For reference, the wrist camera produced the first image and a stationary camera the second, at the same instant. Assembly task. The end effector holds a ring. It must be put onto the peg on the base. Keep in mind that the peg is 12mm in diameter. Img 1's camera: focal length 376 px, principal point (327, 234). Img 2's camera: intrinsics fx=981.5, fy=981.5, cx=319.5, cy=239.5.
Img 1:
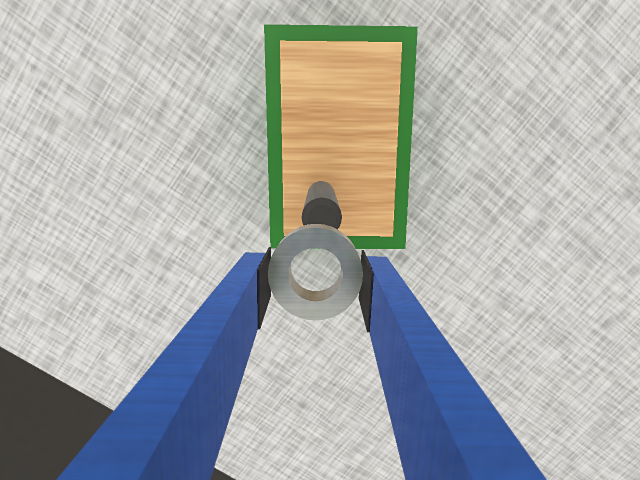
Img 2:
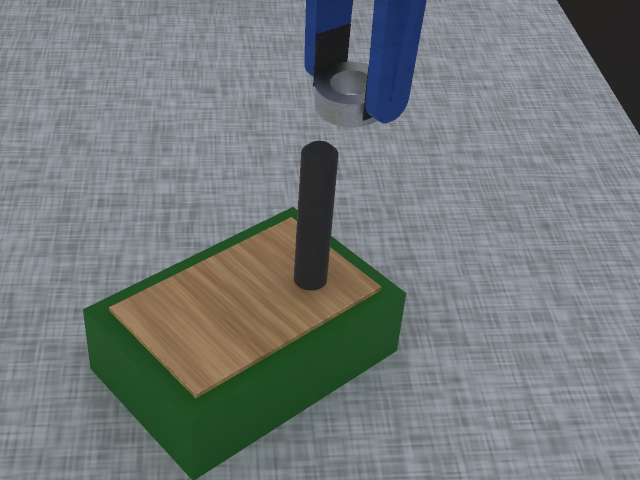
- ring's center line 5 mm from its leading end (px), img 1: (315, 271)
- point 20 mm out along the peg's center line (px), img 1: (322, 234)
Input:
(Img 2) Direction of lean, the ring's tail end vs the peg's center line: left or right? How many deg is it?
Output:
3.5° left
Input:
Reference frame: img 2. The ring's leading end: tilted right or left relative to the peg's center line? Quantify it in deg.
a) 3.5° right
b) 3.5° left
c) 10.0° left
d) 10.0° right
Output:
a
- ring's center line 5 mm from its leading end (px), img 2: (351, 92)
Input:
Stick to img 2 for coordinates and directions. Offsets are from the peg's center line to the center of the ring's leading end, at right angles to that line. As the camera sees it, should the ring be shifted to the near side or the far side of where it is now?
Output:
the near side
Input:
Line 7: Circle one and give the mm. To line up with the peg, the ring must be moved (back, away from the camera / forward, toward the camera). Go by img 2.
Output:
Forward, toward the camera, 6.4 mm
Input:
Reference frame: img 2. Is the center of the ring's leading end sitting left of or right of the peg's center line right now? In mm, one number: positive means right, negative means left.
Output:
8.6
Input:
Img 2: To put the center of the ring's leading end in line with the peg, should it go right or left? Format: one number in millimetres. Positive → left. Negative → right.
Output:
8.6
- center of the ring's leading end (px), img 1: (316, 266)
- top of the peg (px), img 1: (321, 218)
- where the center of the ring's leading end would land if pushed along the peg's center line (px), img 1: (316, 253)
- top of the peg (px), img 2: (320, 147)
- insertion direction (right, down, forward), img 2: [-0.06, 0.76, 0.64]
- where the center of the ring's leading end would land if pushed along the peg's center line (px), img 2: (347, 139)
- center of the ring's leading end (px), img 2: (351, 105)
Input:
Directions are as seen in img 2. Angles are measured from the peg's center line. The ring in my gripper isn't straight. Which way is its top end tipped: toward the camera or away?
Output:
Toward the camera.
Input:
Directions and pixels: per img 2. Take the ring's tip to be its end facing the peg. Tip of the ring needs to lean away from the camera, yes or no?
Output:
No
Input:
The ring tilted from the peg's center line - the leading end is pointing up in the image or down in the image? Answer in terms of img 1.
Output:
down
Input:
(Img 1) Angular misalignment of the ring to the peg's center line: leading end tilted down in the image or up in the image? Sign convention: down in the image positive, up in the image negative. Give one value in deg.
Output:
5.2
